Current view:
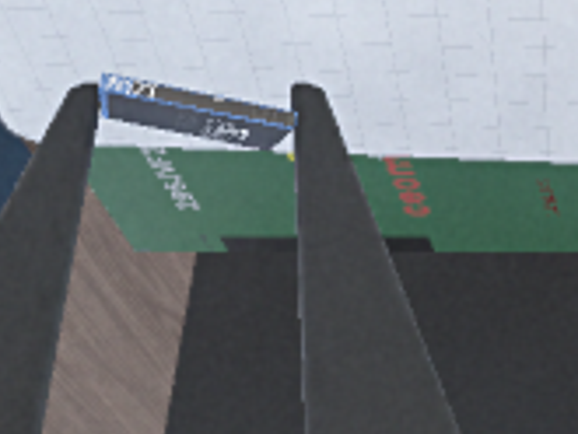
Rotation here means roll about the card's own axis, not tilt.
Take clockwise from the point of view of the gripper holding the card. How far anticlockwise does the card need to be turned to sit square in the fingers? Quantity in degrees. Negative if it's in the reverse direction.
11

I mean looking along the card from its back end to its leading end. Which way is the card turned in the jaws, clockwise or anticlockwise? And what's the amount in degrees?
11° clockwise
